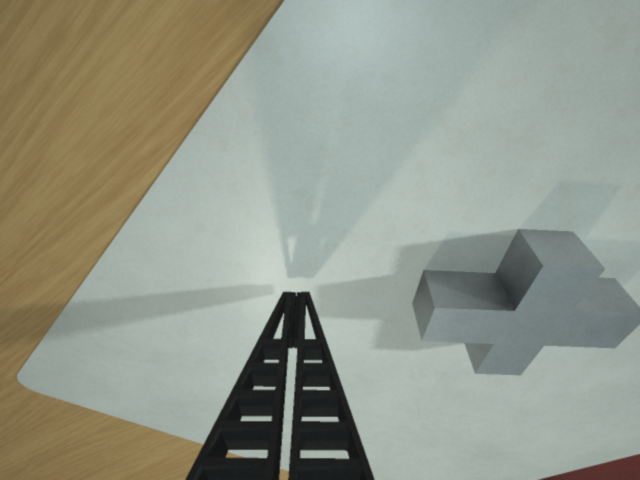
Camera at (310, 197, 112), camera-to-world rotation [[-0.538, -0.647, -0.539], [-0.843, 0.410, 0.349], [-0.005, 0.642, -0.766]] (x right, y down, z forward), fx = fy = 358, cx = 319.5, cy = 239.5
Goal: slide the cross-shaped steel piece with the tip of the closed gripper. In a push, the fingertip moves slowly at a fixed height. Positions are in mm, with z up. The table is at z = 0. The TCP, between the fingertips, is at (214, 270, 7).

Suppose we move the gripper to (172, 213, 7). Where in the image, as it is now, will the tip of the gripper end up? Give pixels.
(456, 304)

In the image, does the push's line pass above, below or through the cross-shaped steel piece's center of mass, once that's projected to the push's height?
Through it

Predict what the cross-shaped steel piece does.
It slides along with almost no turn.
